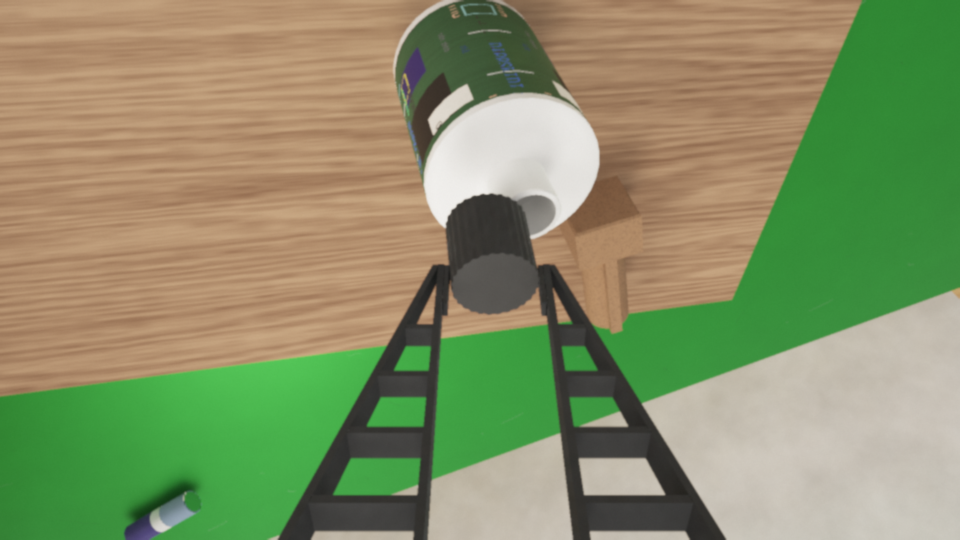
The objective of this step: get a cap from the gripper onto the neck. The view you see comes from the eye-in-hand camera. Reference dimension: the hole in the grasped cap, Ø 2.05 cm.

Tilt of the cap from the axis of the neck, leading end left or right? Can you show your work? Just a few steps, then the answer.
Leading end at (485, 224)
20 mm back along its center line: (493, 272)
If it were straight, that would be at (502, 270)
The difference has a component of 8.8 px left
At about 3.58 px/mm, that's 8.8 / 3.58 = 2.5 mm
Its rear end leans asin(2.5 / 20) = 7° that way, so its leading end points right
Answer: right
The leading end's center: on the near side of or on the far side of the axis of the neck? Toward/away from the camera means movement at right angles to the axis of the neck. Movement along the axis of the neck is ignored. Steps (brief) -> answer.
Leading end at (485, 224), neck at (530, 216)
Gap along the axis ≈ 2.9 mm
Pushed straight on, it lands at (483, 218)
Its miss has a component of 14.9 px to the near side
Scale that way ≈ 2.42 px/mm
Offset = 14.9 / 2.42 = 6.2 mm
Answer: near side
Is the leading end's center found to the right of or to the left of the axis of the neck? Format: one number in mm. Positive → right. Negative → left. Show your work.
Leading end at (485, 224), neck at (530, 216)
Gap along the axis ≈ 2.9 mm
Pushed straight on, it lands at (483, 218)
Its miss has a component of 44.5 px left
Scale that way ≈ 3.29 px/mm
Offset = 44.5 / 3.29 = 13.5 mm
Answer: -13.5
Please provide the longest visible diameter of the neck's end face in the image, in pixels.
63 px
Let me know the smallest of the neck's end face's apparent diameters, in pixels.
45 px
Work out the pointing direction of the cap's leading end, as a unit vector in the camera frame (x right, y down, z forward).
[-0.10, -0.71, 0.70]
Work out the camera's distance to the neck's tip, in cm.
22.1 cm
